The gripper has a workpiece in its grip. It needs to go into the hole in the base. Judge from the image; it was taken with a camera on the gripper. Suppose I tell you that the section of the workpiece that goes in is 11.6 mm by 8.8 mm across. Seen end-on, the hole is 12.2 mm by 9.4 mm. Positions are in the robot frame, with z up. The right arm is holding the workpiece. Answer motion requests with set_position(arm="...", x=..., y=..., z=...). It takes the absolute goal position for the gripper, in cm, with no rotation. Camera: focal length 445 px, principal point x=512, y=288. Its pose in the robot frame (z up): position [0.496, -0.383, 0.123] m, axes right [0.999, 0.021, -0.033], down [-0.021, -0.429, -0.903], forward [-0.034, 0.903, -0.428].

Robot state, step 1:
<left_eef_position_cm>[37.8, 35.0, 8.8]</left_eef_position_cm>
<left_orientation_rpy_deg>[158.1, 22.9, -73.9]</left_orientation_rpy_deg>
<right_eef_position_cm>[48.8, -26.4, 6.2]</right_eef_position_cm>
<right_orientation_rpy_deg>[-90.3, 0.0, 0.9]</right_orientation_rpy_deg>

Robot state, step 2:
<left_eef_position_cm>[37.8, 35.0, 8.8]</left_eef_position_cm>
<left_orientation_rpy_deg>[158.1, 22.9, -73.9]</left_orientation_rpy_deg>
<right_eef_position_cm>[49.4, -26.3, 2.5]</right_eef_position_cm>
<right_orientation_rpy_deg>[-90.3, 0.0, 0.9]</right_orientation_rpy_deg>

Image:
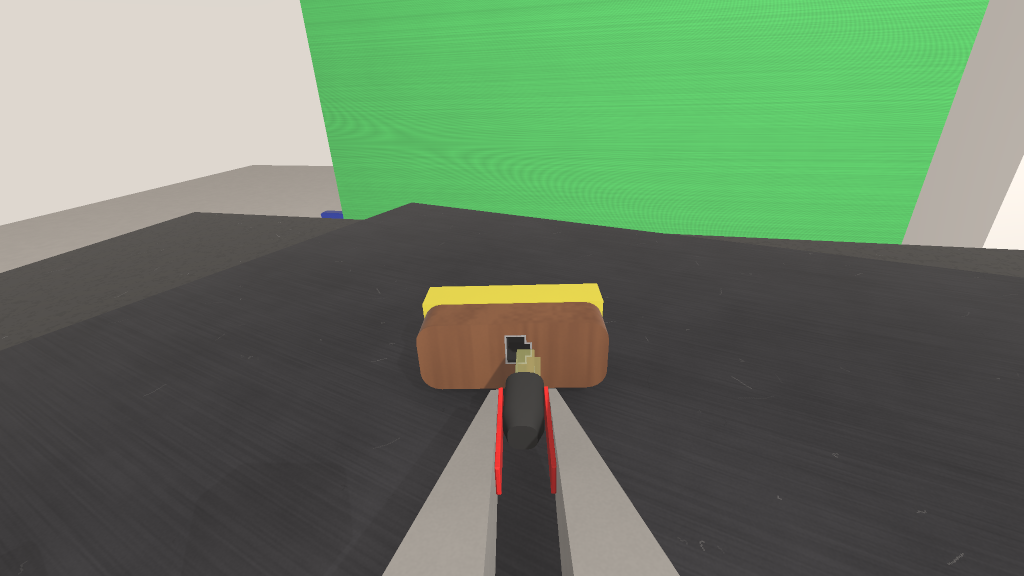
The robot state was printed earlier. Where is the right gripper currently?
[49.4, -26.3, 2.5]

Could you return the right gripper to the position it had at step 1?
set_position(arm="right", x=48.8, y=-26.4, z=6.2)

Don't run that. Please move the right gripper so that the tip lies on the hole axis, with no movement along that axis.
set_position(arm="right", x=49.0, y=-26.3, z=2.5)

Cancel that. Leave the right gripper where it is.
set_position(arm="right", x=49.4, y=-26.3, z=2.5)
